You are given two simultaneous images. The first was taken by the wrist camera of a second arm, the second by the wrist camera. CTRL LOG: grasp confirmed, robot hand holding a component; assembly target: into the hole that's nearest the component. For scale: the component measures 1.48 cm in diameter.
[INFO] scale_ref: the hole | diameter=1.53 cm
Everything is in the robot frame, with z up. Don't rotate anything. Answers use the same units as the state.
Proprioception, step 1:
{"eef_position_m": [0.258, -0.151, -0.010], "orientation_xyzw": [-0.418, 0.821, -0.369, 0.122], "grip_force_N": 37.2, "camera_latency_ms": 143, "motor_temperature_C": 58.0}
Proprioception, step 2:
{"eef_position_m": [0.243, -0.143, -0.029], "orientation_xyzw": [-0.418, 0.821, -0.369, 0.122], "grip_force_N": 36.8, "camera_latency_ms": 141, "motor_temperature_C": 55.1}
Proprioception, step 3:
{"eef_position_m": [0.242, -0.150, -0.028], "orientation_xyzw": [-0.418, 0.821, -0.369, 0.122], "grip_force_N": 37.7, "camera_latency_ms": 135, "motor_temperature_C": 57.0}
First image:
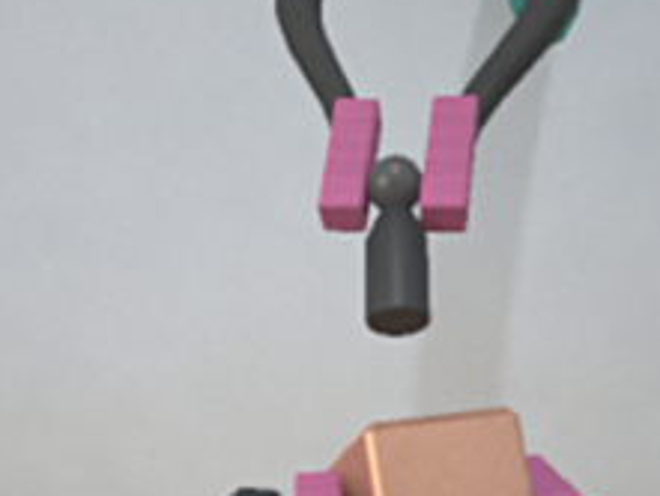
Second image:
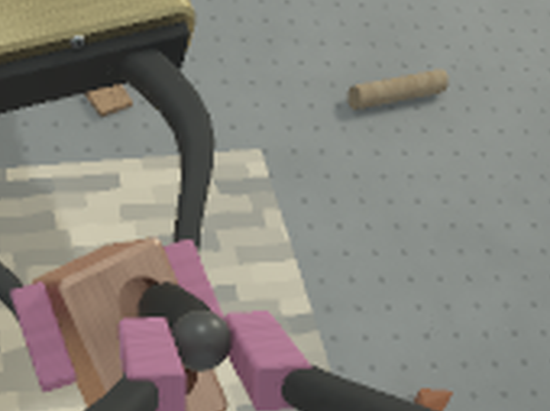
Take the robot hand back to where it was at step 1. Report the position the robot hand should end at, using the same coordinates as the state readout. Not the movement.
[0.258, -0.151, -0.010]
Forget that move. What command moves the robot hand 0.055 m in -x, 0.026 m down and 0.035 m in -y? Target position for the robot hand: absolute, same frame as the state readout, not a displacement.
[0.187, -0.185, -0.054]
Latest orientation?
[-0.418, 0.821, -0.369, 0.122]
